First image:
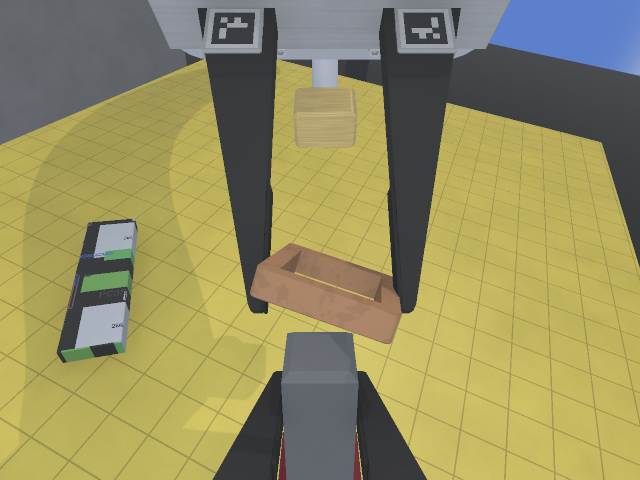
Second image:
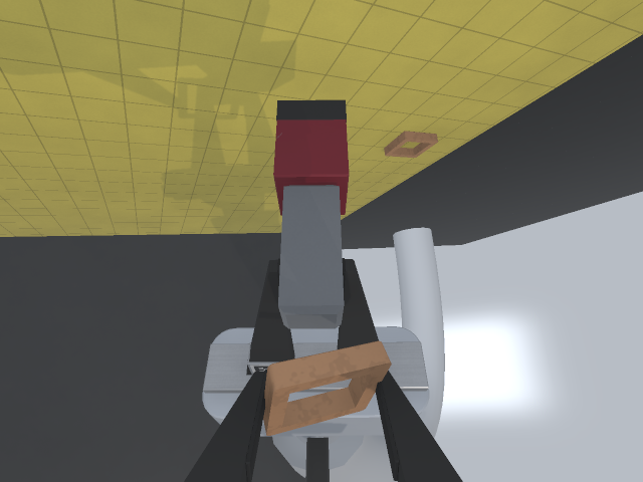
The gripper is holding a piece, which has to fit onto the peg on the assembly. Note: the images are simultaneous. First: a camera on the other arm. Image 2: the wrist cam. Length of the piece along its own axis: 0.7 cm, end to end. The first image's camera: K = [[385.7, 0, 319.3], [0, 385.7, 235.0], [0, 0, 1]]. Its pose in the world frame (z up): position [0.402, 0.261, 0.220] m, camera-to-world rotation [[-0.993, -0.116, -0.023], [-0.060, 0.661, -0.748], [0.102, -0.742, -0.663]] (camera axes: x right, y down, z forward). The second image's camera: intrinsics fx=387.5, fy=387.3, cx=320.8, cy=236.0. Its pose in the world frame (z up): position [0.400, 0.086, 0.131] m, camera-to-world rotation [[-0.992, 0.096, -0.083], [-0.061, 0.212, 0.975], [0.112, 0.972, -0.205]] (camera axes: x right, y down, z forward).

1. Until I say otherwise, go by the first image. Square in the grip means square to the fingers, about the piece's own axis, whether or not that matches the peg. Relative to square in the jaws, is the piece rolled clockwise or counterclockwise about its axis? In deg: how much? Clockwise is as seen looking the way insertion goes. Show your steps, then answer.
Across its leading end, its midline runs from [268, 277] to [389, 319]
Square in the fingers, that would run from [266, 280] to [388, 315]
So it's rolled about 10° clockwise
Final answer: 10° clockwise
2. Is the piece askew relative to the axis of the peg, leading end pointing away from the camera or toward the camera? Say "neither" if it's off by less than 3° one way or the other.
toward
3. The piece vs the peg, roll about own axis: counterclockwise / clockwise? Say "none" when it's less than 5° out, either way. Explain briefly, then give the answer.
Across its leading end, its midline runs from [268, 277] to [389, 319]
Matched to the peg, that would run from [266, 280] to [388, 314]
So it's rolled about 12° clockwise
Final answer: clockwise
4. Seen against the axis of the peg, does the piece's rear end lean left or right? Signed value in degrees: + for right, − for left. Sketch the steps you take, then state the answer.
Leading end at [328, 297]
10 mm back along its center line: [340, 259]
If it were straight, that would be at [328, 261]
The difference has a component of 12.2 px right
At about 4.25 px/mm, that's 12.2 / 4.25 = 2.9 mm
Its rear end leans asin(2.9 / 10) = 17° that way, so its leading end points left
Final answer: 17
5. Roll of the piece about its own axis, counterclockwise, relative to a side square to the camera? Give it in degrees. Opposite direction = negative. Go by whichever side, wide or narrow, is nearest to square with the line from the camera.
-2
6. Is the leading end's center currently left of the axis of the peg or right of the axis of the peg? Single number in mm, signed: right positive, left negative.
2.0
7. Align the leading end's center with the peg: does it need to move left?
yes
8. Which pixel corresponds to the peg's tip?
[319, 350]
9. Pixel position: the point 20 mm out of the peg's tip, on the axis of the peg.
[319, 284]
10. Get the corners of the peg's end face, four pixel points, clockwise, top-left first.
[293, 332], [346, 332], [350, 371], [289, 371]
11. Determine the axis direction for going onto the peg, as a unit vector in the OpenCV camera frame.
[0.00, 0.91, 0.41]
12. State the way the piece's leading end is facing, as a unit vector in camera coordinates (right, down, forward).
[-0.29, 0.94, 0.18]
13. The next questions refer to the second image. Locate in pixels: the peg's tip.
[311, 322]
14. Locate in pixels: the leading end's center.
[318, 378]
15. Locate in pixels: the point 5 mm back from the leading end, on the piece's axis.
[324, 395]
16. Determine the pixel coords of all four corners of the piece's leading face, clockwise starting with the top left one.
[267, 364], [382, 339], [357, 389], [261, 414]
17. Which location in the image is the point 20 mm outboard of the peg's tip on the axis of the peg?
[311, 392]
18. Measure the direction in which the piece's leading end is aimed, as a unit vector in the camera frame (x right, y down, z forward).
[-0.30, -0.70, 0.65]
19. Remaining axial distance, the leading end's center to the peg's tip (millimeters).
16.3 mm
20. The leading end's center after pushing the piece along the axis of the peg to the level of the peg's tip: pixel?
[318, 322]
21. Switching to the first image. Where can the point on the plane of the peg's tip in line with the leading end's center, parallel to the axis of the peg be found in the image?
[327, 350]
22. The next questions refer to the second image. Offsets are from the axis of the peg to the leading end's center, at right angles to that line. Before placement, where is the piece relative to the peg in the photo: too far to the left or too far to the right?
It's too far to the right.
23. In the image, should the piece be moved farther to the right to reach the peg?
No
